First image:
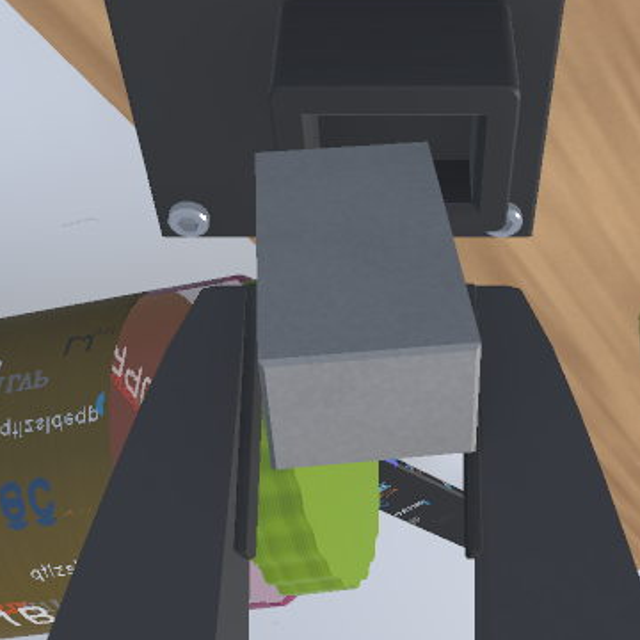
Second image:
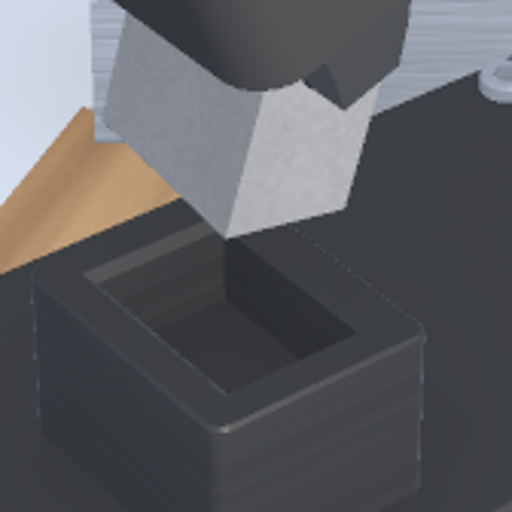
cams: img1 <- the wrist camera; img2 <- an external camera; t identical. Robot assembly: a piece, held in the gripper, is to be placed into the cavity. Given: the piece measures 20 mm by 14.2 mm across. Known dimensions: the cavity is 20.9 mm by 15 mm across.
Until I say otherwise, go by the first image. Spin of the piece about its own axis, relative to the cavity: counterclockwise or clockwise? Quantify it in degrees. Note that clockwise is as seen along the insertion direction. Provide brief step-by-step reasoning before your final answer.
Across its leading end, its midline runs from (265, 201) to (422, 191)
Matched to the cavity, that would run from (265, 201) to (422, 191)
So it's rolled about 0°
Final answer: 0 degrees

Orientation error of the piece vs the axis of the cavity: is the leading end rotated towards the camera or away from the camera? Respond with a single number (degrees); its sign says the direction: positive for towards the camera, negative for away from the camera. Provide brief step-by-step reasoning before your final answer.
If it were straight, the piece would be seen about 44° from end-on
It's seen about 32° from end-on
Its rear end leans 44 - 32 = 12° towards the camera, so its leading end points away from the camera
Final answer: -12

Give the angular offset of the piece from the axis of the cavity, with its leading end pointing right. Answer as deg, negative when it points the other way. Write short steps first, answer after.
Leading end at (344, 196)
30 mm back along its center line: (365, 359)
If it were straight, that would be at (334, 399)
The difference has a component of 30.9 px right
At about 9.96 px/mm, that's 30.9 / 9.96 = 3.1 mm
Its rear end leans asin(3.1 / 30) = 6° that way, so its leading end points left
Final answer: -6

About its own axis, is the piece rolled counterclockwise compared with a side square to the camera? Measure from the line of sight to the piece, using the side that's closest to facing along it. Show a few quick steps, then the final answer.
Across its leading end, its midline runs from (265, 201) to (422, 191)
Square to the camera, that would run from (266, 206) to (422, 186)
So it's rolled about 4° clockwise
Final answer: no

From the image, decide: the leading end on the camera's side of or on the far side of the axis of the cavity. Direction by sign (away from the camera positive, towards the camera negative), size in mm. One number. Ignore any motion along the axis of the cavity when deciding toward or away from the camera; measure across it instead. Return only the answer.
-3.8
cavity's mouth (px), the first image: (394, 166)
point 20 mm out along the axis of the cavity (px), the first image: (394, 280)
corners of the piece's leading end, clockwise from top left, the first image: (260, 154), (422, 143), (422, 235), (270, 246)
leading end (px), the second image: (221, 168)
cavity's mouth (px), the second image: (225, 299)
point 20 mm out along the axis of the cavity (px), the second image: (224, 122)
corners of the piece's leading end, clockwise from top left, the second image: (107, 126), (217, 102), (335, 211), (225, 239)
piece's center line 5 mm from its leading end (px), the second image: (232, 124)
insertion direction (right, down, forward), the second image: [-0.02, 0.82, 0.57]
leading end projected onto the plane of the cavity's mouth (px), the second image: (221, 253)
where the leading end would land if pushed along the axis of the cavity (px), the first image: (346, 142)
